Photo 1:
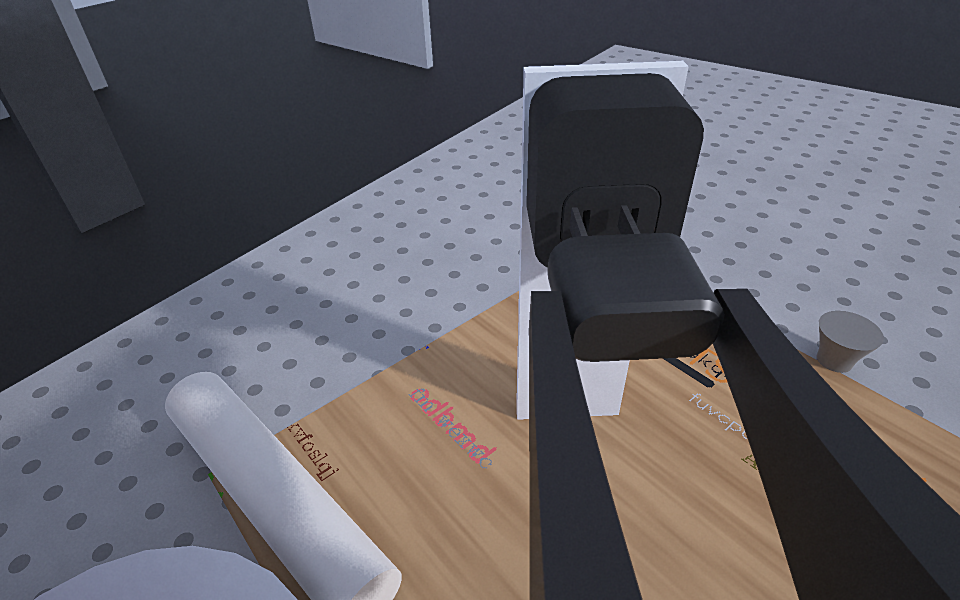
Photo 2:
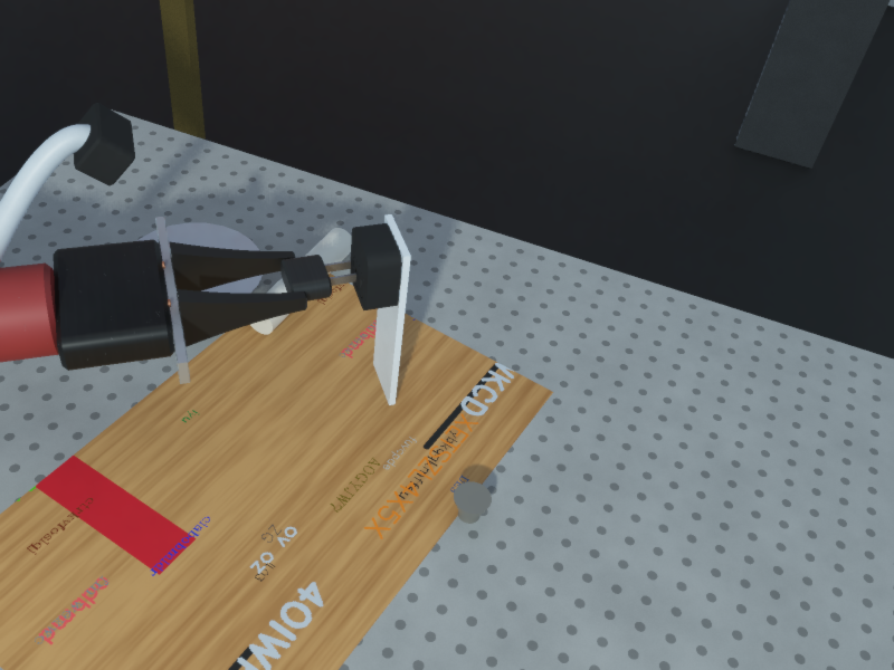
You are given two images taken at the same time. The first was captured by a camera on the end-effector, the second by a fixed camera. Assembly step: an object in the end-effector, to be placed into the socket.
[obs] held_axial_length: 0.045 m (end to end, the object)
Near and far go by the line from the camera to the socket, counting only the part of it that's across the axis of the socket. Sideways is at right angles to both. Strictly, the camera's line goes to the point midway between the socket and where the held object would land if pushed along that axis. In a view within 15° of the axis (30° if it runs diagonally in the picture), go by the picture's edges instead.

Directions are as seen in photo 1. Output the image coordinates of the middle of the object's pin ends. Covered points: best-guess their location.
[597, 216]
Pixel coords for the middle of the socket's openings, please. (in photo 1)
[609, 220]
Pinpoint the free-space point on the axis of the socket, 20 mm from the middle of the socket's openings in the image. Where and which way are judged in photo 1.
[627, 265]
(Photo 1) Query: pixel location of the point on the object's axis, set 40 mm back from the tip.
[639, 321]
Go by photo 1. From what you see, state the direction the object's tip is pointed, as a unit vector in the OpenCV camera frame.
[-0.06, -0.65, 0.76]
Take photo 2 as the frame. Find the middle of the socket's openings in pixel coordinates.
[358, 277]
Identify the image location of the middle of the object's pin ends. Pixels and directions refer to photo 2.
[353, 270]
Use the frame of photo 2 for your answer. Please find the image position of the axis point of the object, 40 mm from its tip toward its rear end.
[293, 280]
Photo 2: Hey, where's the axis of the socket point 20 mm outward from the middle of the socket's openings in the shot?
[328, 281]
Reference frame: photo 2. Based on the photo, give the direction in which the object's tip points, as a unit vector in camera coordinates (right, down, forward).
[0.93, -0.18, 0.31]
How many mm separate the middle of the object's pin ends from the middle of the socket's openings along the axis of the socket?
2 mm
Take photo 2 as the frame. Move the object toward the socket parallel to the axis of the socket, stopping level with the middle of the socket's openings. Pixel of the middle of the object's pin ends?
[356, 270]
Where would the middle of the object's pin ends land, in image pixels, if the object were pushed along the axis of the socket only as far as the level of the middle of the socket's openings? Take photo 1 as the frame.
[596, 211]
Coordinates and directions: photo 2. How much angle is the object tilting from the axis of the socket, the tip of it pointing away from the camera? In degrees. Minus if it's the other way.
1
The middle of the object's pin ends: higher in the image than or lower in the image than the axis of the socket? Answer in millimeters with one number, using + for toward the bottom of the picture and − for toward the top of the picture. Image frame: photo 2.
-5
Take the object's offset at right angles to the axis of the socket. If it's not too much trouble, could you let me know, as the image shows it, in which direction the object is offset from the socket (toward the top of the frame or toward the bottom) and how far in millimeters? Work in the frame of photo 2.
Toward the top of the frame, 5 mm
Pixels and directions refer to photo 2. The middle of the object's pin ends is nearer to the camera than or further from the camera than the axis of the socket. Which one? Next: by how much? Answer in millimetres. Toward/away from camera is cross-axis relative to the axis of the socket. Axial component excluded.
further, 1 mm
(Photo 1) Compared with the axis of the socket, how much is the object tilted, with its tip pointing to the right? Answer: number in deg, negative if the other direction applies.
-1
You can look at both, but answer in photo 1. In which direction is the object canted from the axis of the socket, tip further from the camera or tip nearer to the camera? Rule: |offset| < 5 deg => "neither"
neither
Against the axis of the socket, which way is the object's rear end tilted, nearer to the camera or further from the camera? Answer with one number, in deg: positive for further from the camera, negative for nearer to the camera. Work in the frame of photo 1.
1
